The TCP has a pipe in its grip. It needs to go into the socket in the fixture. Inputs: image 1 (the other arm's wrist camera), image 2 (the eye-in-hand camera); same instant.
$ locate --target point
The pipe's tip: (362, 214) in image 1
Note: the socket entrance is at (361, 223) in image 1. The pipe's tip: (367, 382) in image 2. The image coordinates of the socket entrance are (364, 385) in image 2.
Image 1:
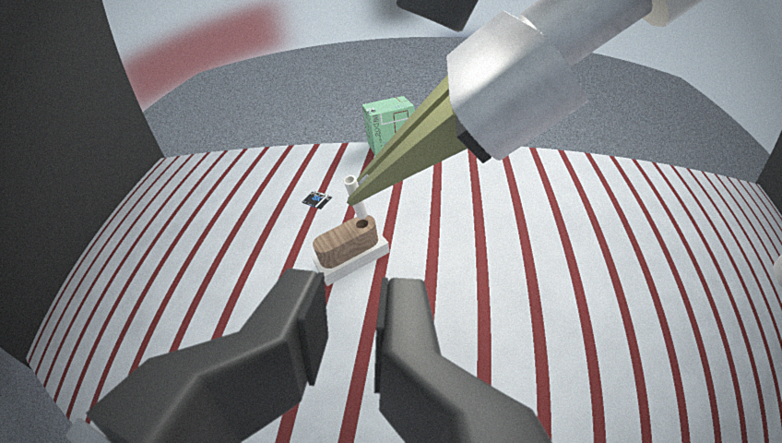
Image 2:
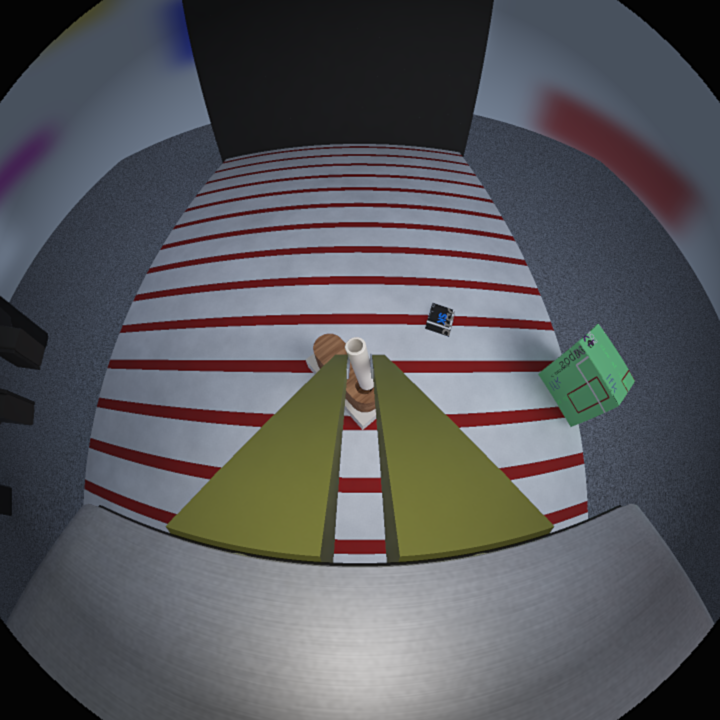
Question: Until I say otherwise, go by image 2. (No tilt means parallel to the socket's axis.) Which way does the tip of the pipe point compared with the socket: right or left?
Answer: Right
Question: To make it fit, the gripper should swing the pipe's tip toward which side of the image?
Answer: Left
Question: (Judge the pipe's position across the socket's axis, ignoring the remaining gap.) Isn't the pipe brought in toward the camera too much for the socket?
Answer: Yes
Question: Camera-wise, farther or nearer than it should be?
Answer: Nearer
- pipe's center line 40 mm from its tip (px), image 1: (351, 184)
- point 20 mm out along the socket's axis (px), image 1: (358, 207)
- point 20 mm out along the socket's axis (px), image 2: (364, 374)
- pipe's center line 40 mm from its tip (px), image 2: (357, 351)
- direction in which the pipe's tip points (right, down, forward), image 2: [0.15, 0.46, 0.87]
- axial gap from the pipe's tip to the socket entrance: 10.2 mm
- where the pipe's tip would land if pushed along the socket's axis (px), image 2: (366, 387)
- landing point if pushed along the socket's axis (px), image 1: (363, 222)
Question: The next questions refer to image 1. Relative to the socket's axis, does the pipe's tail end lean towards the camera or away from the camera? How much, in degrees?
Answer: towards, 7°
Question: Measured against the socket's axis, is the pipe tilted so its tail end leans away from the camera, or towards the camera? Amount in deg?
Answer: towards, 7°
